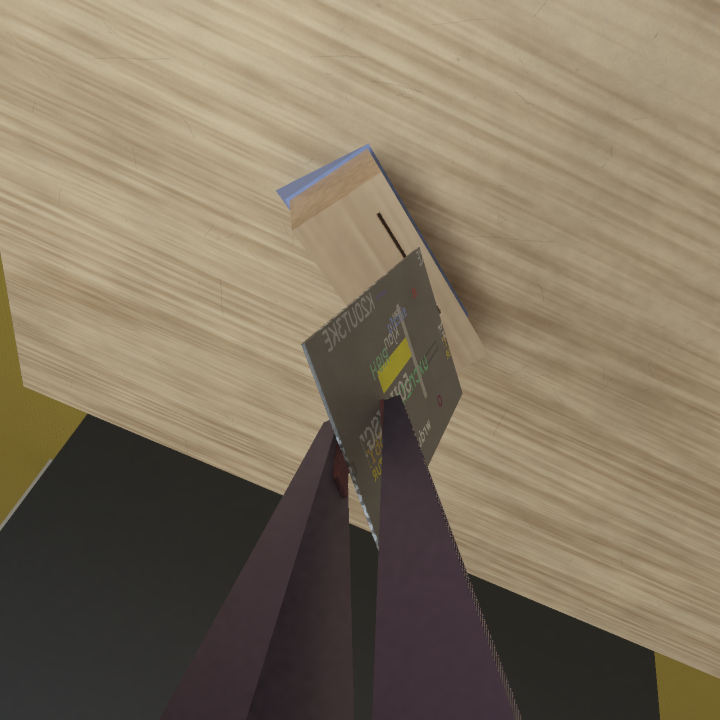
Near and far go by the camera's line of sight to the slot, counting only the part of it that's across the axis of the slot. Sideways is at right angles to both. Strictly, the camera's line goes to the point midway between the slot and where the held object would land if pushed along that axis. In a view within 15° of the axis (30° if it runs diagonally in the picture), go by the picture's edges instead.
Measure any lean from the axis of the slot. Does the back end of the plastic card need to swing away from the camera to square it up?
Yes

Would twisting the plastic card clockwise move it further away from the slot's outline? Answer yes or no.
Yes

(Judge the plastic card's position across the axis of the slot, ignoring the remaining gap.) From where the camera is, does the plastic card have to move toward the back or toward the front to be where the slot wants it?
back

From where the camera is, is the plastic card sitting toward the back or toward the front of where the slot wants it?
front

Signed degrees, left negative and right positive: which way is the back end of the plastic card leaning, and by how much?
-21°
